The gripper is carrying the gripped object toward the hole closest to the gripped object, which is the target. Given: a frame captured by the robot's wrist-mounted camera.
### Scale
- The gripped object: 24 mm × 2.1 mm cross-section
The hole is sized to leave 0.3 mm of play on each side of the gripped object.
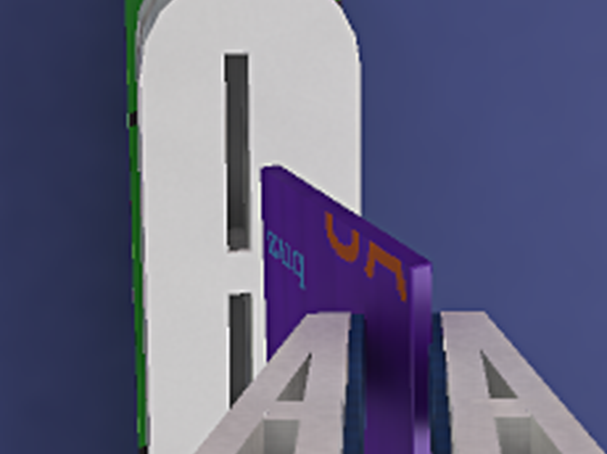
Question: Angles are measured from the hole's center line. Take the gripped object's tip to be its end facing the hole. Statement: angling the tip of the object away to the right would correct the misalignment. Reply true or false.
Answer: true
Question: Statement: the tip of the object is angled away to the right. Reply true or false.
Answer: false
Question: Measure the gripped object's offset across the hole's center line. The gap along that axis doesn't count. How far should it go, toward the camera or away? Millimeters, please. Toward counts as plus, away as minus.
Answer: +5.4 mm
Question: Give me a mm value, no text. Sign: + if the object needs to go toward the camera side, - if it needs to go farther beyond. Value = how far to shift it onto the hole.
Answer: 5.4
